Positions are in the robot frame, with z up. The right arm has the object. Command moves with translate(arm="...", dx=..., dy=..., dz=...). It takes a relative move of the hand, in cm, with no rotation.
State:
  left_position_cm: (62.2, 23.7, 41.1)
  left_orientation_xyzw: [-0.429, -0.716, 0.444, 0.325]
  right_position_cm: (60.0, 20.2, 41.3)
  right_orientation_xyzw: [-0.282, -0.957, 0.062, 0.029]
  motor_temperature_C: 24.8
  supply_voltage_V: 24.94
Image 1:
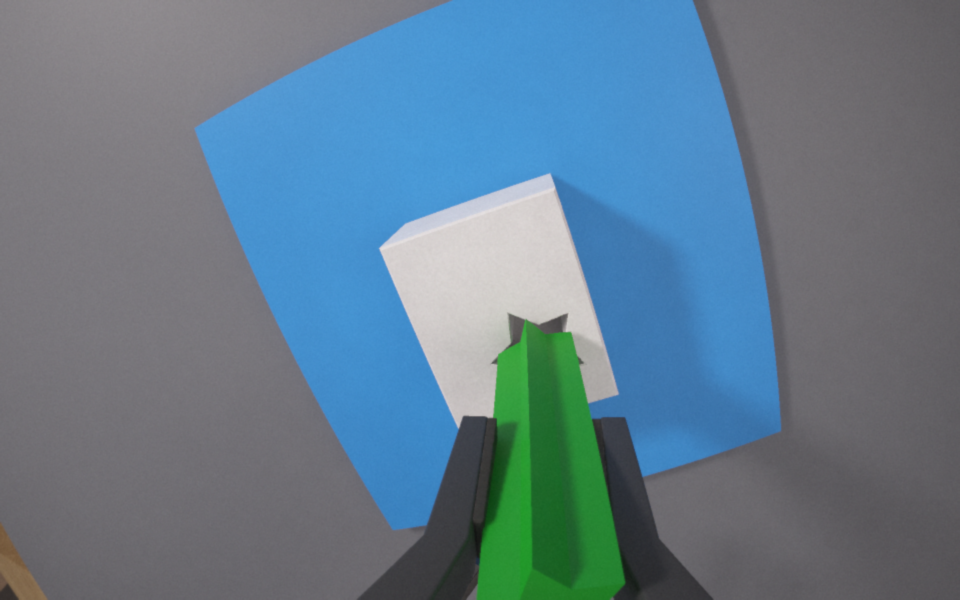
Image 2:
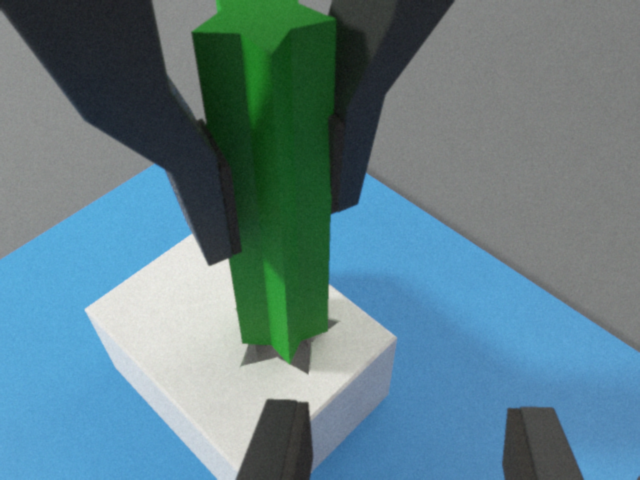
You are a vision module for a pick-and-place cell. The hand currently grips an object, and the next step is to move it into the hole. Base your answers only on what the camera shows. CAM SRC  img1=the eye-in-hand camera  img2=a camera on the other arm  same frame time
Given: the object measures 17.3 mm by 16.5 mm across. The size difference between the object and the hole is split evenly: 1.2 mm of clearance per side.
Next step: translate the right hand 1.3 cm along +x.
translate(arm="right", dx=1.3, dy=0.0, dz=0.0)
